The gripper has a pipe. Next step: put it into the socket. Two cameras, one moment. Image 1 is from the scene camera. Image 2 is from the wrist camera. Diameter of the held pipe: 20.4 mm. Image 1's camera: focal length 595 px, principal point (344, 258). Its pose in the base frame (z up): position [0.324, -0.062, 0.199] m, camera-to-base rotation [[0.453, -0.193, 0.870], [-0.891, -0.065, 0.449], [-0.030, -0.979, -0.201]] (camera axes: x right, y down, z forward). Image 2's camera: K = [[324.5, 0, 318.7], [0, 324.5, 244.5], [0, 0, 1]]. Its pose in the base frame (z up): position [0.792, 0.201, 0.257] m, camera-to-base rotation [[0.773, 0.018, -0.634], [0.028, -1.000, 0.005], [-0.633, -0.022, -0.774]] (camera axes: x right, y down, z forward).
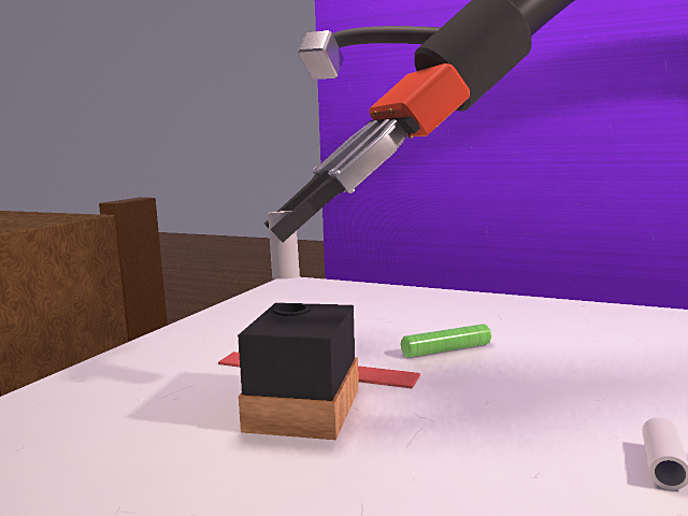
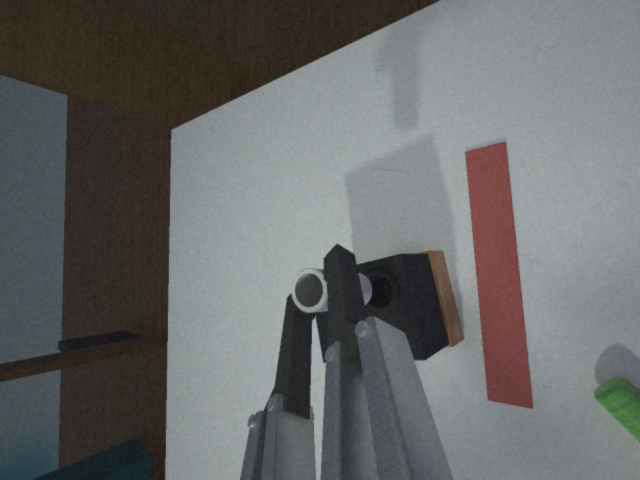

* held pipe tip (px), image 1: (286, 277)
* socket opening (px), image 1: (292, 308)
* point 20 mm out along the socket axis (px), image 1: (290, 282)
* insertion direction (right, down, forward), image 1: [0.03, 0.98, 0.20]
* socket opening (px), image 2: (378, 292)
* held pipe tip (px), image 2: (355, 290)
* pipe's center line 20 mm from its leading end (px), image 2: (339, 290)
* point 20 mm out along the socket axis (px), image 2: (361, 295)
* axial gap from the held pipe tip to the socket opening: 24 mm
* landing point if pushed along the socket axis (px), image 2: (376, 287)
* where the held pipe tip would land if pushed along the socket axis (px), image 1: (287, 308)
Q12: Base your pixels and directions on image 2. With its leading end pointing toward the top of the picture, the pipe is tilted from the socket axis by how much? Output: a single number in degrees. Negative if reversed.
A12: -4
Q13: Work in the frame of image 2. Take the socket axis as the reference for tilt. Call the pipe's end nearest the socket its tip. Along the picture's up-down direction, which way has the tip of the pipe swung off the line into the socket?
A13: Downward
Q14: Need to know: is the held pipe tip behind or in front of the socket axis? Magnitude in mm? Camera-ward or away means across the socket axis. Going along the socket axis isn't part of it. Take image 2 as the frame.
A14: 1 mm behind
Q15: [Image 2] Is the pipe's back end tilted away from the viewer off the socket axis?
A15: no
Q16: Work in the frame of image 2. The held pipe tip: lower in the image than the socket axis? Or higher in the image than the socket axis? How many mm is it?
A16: 3 mm higher
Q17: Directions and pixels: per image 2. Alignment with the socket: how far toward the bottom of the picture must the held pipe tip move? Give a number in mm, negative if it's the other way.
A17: 3
